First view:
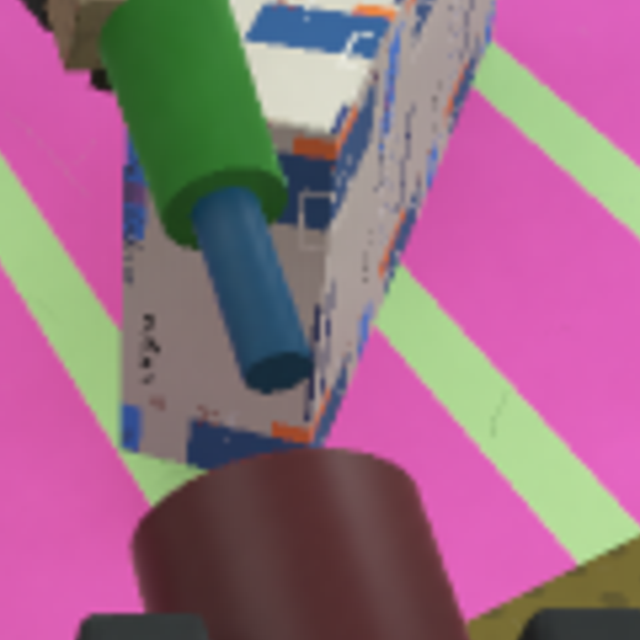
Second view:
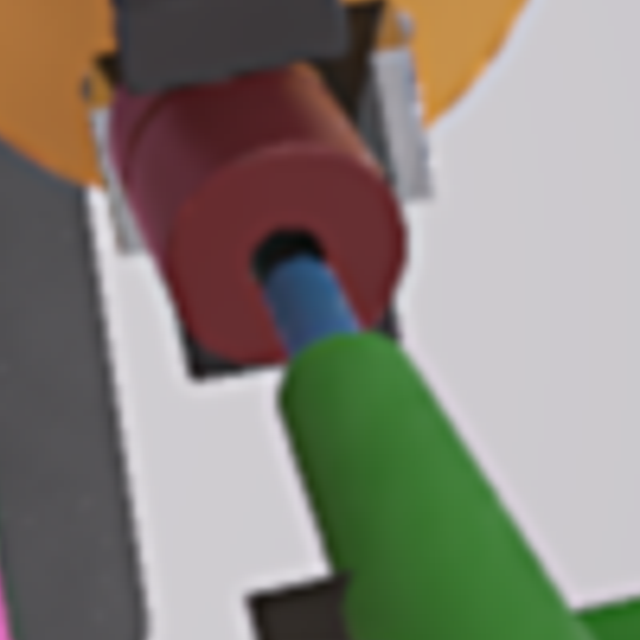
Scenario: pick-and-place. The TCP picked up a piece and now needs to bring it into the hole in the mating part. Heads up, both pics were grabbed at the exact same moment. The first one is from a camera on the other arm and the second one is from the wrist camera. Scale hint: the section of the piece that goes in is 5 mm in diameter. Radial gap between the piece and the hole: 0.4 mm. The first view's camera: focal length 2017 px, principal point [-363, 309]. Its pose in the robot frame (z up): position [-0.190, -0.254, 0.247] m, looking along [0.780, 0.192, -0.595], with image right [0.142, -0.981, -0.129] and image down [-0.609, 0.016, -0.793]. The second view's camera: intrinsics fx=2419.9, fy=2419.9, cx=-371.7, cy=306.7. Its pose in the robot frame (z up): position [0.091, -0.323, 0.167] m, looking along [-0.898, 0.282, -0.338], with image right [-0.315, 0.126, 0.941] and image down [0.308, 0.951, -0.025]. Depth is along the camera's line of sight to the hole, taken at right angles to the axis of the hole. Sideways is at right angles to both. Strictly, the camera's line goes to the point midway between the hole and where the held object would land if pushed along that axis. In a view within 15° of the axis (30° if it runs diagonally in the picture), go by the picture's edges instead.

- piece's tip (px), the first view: [278, 373]
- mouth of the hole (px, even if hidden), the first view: [271, 522]
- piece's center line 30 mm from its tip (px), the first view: [177, 69]
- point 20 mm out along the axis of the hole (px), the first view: [200, 280]
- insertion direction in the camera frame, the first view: [0.06, 0.80, -0.60]
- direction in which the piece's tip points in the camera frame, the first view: [0.07, 0.78, -0.62]
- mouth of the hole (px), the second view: [287, 260]
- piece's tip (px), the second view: [299, 290]
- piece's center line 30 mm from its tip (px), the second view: [404, 515]
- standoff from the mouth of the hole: 12.6 mm
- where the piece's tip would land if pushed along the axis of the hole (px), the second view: [259, 217]
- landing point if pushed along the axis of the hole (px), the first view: [327, 529]

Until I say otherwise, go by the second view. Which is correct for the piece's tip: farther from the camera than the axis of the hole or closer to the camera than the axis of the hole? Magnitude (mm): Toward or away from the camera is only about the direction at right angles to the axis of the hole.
closer, 4.3 mm

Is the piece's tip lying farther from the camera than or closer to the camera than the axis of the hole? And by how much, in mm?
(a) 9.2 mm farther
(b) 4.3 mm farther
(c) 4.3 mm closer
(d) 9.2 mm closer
c
